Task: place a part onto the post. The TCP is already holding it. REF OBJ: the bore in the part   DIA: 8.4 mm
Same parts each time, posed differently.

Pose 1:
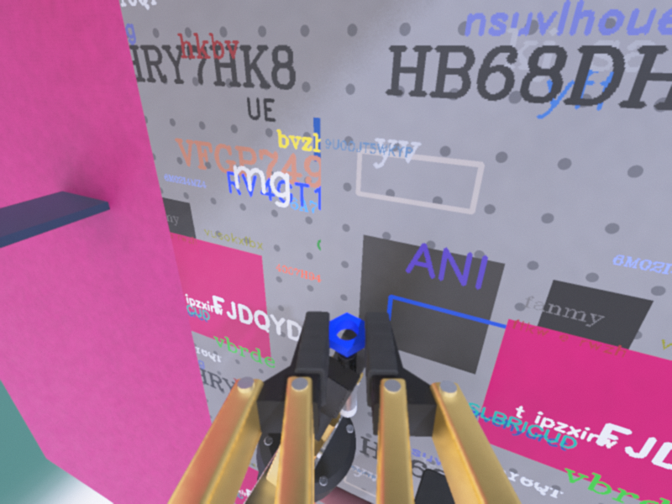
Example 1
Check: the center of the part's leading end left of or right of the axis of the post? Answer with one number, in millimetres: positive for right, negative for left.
0.0
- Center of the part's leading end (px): (347, 338)

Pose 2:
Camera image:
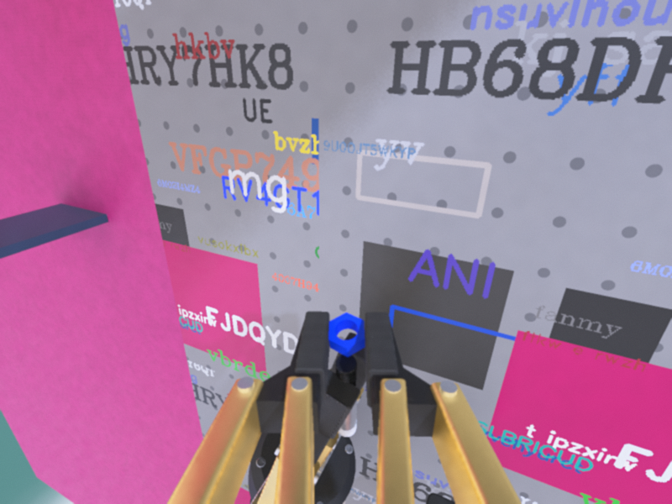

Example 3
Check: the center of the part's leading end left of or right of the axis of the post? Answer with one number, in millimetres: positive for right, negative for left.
0.6
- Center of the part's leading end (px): (347, 338)

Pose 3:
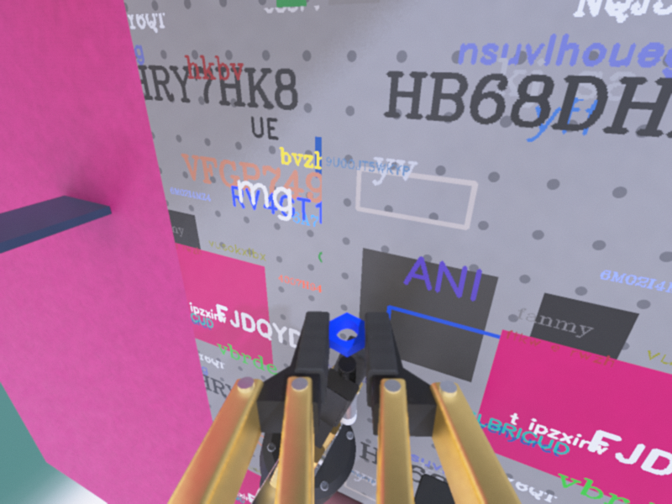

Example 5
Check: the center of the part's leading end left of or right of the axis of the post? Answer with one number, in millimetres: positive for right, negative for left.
0.1
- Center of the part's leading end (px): (347, 338)
